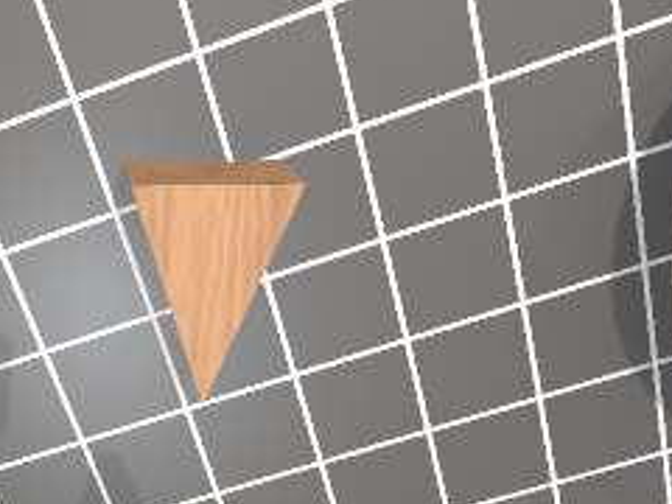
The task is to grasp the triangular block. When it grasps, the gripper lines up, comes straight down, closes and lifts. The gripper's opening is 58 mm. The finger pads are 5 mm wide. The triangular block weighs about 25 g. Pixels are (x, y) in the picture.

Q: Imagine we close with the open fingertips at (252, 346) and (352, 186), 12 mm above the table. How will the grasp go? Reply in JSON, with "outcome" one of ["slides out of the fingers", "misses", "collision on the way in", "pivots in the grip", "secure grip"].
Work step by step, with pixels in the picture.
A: Way in: clear.
Between the pads: nothing. They close 9 mm to the side of it.
Answer: {"outcome": "misses"}
